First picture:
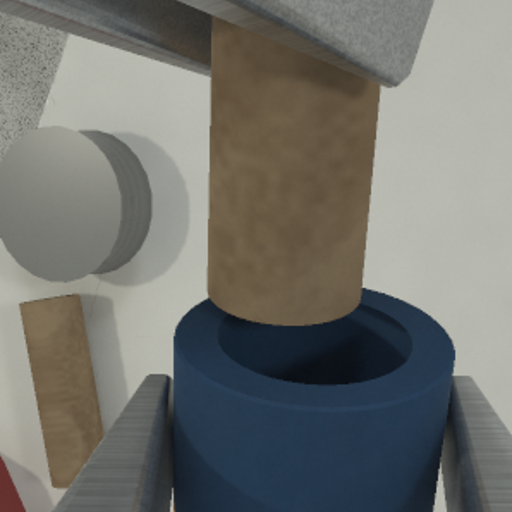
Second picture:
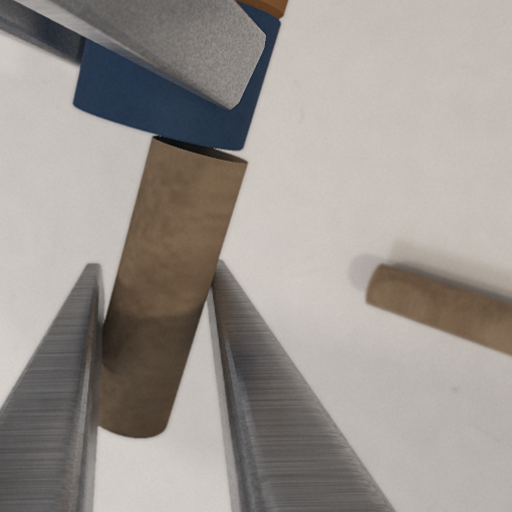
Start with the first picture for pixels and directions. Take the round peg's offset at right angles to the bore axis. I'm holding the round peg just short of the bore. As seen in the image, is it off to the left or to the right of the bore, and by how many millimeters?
To the left, 4.4 mm
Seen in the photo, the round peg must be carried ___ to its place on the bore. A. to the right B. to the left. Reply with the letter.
A
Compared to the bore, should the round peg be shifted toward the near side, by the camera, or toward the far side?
Toward the near side, 8.7 mm.
